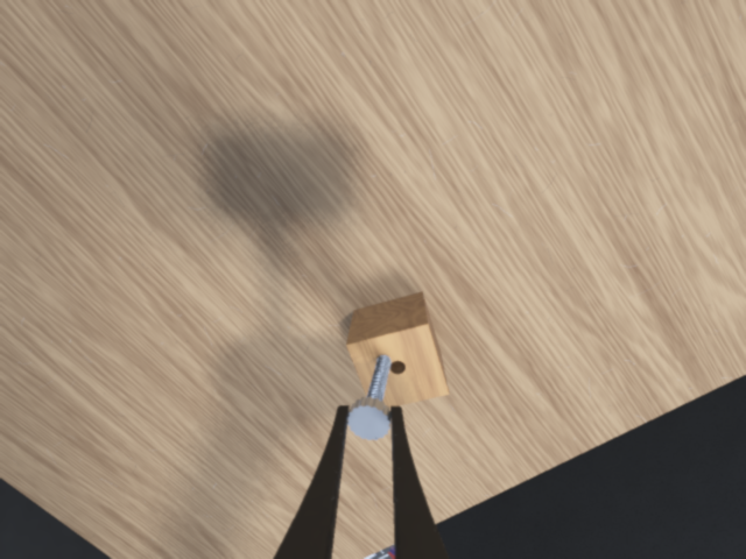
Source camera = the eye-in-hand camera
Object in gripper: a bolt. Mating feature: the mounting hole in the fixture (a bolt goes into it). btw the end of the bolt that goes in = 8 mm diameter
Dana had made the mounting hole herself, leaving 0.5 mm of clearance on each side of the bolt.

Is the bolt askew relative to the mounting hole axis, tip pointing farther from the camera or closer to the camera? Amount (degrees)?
1° closer
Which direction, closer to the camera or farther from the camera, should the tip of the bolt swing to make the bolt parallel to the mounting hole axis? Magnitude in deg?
1° farther
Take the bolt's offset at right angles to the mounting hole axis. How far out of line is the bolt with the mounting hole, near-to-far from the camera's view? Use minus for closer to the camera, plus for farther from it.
-5.2 mm
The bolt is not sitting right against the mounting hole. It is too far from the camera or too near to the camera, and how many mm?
Too near to the camera, by 5.2 mm.
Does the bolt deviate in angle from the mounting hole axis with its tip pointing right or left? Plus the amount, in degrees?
7° right
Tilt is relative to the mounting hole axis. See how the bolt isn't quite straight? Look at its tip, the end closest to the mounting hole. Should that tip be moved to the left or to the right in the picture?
Left
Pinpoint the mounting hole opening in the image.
(397, 367)
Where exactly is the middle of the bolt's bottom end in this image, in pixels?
(384, 360)
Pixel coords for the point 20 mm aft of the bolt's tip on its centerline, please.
(378, 382)
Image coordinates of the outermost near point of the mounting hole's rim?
(398, 360)
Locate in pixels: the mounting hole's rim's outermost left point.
(389, 367)
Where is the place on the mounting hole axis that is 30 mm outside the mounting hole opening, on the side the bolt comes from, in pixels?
(398, 402)
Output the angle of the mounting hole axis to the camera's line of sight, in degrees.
34
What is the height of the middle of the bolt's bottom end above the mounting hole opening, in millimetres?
1.5
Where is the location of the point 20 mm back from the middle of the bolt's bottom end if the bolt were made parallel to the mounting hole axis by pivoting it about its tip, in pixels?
(383, 382)
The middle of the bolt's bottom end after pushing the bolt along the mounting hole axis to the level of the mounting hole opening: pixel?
(384, 359)
